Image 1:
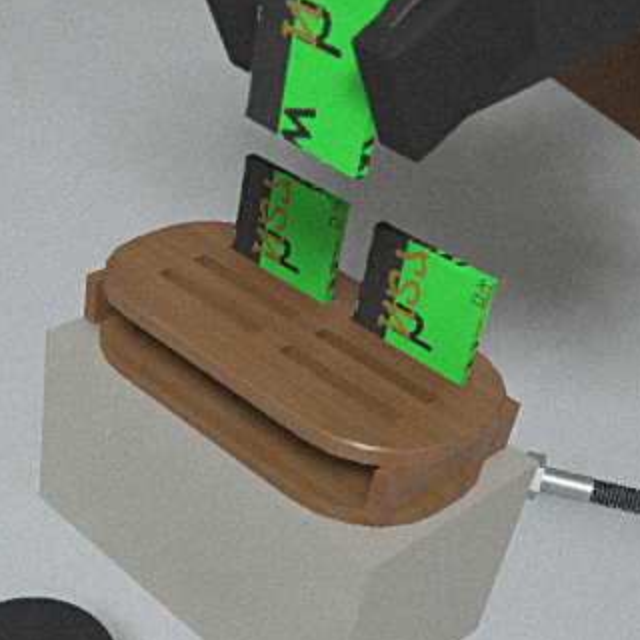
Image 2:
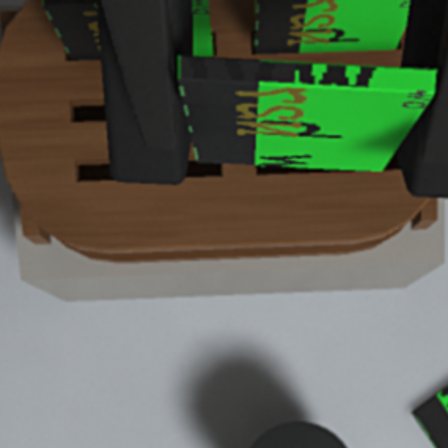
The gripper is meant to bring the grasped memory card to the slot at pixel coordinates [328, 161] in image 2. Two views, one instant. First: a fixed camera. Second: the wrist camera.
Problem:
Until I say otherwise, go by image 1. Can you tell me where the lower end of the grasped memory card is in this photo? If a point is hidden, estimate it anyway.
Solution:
(303, 146)
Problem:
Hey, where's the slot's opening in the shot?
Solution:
(338, 382)
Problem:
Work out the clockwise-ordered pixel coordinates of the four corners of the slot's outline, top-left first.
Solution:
(276, 350), (290, 344), (404, 416), (390, 423)
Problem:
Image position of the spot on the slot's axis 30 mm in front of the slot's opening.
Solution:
(375, 220)
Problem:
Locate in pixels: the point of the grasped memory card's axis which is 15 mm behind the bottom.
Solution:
(320, 44)
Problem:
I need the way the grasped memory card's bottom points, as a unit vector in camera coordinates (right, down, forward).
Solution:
[-0.06, 0.77, 0.63]
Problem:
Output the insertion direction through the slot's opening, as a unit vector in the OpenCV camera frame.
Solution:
[-0.07, 0.78, 0.62]
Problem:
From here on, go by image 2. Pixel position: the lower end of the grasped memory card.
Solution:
(289, 158)
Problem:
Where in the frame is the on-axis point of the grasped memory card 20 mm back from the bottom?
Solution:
(299, 112)
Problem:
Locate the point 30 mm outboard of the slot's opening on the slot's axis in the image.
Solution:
(349, 105)
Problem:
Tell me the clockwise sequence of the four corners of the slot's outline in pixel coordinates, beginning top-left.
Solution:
(255, 153), (401, 147), (401, 169), (256, 175)
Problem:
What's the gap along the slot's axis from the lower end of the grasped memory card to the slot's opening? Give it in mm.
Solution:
41 mm
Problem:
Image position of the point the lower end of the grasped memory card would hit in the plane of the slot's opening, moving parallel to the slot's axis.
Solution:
(277, 218)
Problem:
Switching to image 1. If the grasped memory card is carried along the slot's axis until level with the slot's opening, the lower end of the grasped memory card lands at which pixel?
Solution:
(262, 373)
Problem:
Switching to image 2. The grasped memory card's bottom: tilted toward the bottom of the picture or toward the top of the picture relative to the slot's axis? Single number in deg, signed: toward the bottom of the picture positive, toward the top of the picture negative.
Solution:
-1
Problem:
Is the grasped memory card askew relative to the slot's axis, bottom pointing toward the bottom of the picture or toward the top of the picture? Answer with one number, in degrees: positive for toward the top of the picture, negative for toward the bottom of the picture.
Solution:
1
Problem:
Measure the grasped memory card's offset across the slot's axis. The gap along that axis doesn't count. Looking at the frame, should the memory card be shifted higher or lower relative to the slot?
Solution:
Higher
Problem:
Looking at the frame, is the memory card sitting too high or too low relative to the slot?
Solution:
Too low
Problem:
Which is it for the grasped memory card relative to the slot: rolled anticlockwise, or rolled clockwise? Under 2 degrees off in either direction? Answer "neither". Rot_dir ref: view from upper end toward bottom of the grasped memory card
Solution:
clockwise
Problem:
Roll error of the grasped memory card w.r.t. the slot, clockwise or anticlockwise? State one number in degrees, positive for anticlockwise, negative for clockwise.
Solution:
-5
